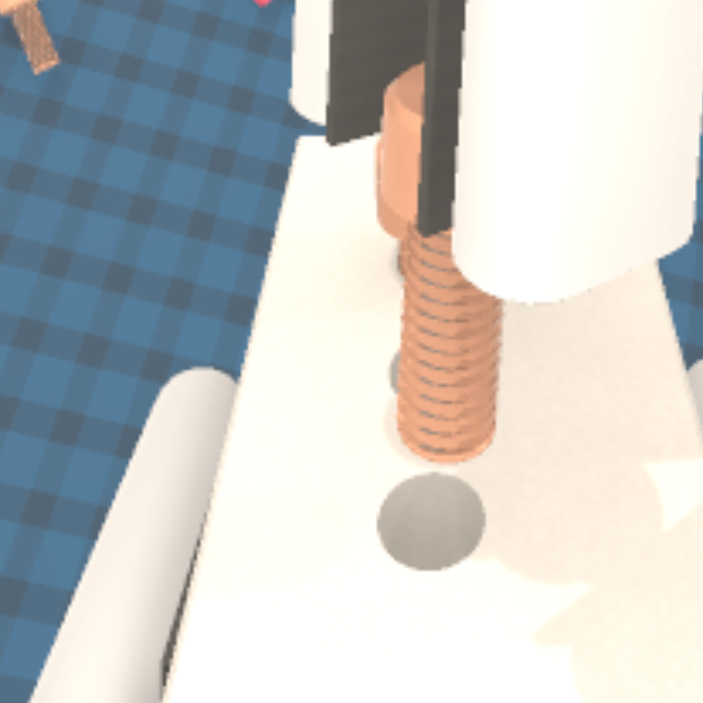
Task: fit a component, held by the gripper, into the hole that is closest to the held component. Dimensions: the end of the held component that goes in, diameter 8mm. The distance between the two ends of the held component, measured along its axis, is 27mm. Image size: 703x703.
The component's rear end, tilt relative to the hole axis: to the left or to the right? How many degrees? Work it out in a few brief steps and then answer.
Tip at x=446, y=425
10 mm back along its center line: x=453, y=304
If it were straight, that would be at x=444, y=309
The difference has a component of 9.2 px to the right
At about 13.01 px/mm, that's 9.2 / 13.01 = 0.7 mm
Its rear end leans asin(0.7 / 10) = 4° that way, so its tip points to the left
So: Right, 4°

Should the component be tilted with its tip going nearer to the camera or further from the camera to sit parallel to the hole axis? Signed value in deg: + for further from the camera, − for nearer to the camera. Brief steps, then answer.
Tip at x=446, y=425
10 mm back along its center line: x=453, y=304
If it were straight, that would be at x=444, y=309
The difference has a component of 4.6 px further from the camera
At about 9.37 px/mm, that's 4.6 / 9.37 = 0.5 mm
Its rear end leans asin(0.5 / 10) = 3° that way, so its tip points nearer to the camera
So: 3

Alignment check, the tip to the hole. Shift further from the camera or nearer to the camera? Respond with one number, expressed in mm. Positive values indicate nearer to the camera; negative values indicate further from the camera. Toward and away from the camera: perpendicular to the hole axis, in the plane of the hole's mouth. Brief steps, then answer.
Tip at x=446, y=425, hole at x=431, y=519
Gap along the axis ≈ 7.4 mm
Pushed straight in, it lands at x=447, y=510
Its miss has a component of 8.2 px further from the camera
Scale that way ≈ 11.56 px/mm
Offset = 8.2 / 11.56 = 0.7 mm
So: 0.7
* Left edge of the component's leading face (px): x=396, y=425
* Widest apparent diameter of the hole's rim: 108 px
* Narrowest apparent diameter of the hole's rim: 97 px
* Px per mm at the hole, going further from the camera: 11.7
